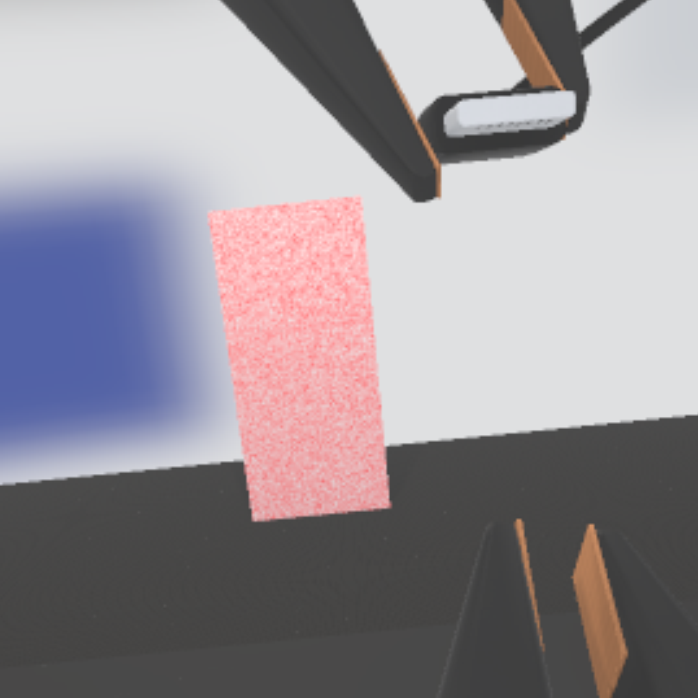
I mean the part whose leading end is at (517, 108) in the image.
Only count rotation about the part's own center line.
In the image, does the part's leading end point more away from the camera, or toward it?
Toward
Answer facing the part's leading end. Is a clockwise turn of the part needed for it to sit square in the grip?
No
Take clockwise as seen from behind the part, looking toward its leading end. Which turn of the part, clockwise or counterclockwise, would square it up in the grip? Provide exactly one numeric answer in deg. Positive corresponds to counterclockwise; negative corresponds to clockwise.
-18.3
